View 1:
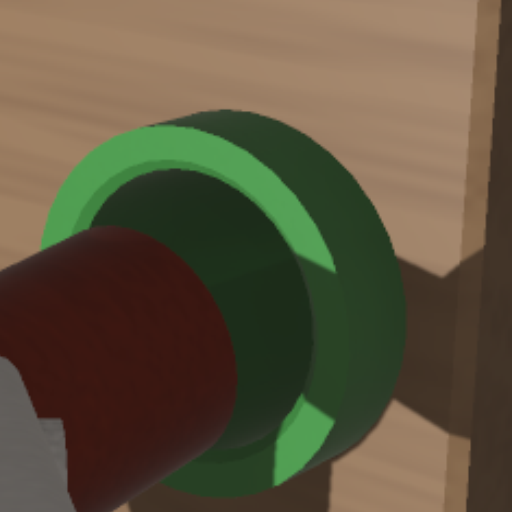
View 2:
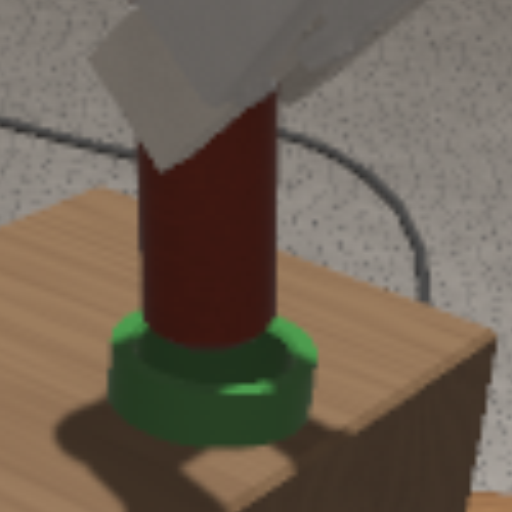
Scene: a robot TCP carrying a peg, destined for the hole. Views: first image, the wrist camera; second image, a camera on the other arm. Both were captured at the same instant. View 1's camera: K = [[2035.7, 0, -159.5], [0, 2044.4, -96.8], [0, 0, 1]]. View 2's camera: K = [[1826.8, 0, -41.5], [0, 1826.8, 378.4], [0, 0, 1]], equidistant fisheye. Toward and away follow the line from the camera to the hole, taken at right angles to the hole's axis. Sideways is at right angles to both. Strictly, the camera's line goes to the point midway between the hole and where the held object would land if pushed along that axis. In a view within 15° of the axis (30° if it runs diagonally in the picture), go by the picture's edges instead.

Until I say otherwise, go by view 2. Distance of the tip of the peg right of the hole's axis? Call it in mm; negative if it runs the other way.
-1.1
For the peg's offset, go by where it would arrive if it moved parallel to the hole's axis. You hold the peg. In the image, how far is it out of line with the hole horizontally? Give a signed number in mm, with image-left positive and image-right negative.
+1.1 mm
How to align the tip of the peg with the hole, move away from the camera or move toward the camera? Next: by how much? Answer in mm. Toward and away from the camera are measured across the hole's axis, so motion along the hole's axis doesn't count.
Away, 0.7 mm
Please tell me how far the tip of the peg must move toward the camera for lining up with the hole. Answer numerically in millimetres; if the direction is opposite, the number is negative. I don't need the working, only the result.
-0.7
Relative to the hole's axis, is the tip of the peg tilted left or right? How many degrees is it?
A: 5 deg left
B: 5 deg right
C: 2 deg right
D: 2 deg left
B
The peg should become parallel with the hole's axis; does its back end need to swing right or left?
Right
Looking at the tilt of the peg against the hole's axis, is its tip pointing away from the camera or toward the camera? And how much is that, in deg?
Away, 6 deg
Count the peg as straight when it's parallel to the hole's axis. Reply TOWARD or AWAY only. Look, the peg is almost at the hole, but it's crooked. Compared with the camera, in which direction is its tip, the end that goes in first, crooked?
AWAY
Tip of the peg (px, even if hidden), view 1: [150, 335]
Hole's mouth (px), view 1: [184, 311]
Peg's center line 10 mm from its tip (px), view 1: [68, 381]
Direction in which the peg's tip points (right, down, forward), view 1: [0.71, -0.20, 0.68]
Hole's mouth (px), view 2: [214, 345]
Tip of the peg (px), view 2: [208, 322]
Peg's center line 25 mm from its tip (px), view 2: [207, 160]
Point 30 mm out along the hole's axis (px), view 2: [233, 143]
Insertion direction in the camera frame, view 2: [-0.02, 0.88, 0.47]
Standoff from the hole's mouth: 3.7 mm
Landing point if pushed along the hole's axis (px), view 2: [206, 346]
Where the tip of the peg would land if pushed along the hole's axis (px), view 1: [178, 324]
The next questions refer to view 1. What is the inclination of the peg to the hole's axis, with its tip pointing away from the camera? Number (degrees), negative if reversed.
-5
